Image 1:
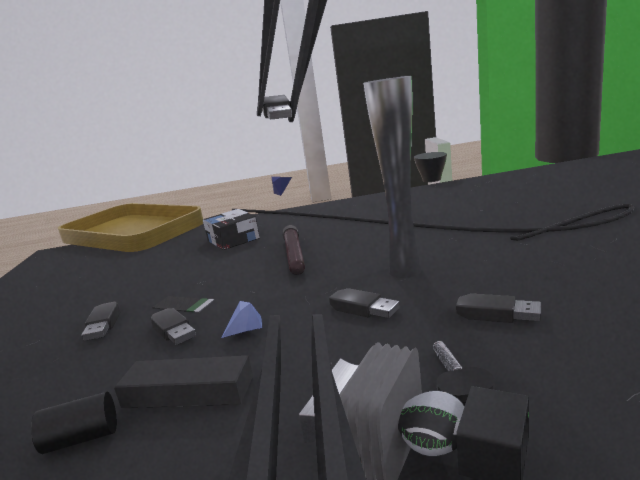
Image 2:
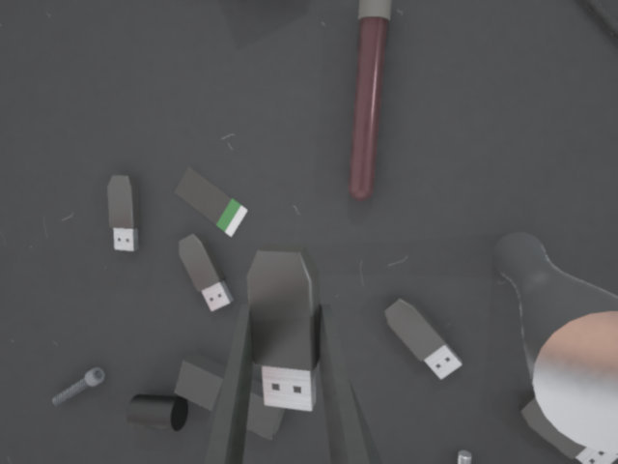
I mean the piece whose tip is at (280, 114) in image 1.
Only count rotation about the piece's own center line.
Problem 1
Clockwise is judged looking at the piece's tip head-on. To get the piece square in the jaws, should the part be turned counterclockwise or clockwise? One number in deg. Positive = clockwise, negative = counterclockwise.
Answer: 17

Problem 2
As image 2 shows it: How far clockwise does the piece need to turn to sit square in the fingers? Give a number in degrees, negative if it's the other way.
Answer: -17
